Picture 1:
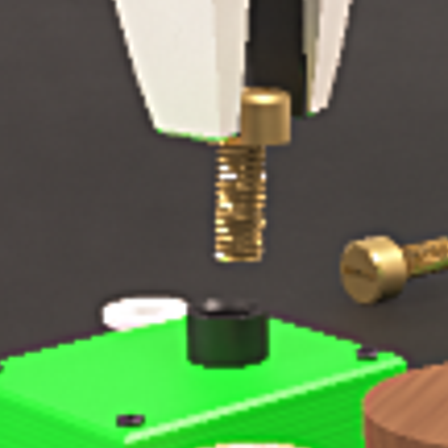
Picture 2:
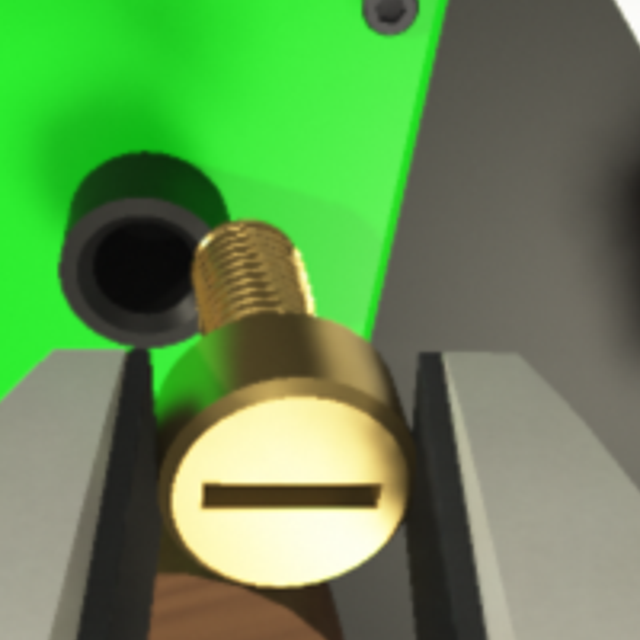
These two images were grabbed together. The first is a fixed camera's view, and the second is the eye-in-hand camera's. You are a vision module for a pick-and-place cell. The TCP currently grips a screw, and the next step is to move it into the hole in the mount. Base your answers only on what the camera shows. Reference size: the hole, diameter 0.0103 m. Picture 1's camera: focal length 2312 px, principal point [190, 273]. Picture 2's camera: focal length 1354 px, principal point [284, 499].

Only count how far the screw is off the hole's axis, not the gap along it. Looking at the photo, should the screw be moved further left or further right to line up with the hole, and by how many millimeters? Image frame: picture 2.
Further left, 9.5 mm
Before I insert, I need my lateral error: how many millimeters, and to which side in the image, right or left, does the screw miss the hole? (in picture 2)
9.5 mm, right
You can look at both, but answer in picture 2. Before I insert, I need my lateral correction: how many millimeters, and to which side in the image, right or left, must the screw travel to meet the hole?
9.5 mm, left
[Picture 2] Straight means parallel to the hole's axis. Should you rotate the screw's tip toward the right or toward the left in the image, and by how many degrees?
Toward the right, 5.4°
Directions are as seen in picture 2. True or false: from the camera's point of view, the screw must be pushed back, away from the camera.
True
